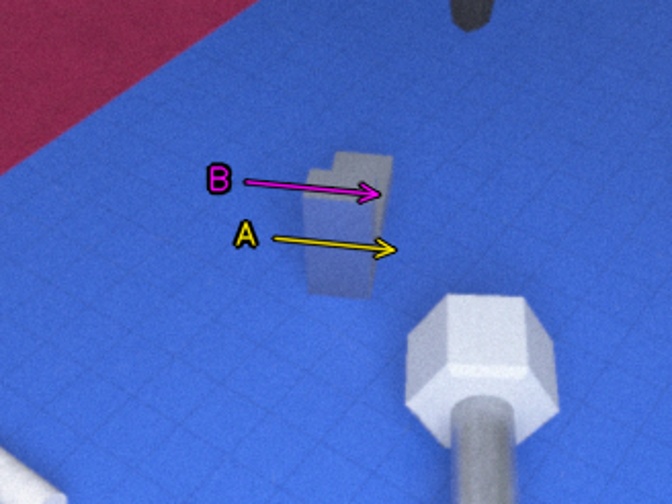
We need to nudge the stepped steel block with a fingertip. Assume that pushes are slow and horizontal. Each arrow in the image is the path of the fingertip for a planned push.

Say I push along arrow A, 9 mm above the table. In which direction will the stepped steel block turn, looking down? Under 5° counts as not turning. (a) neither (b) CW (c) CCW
c
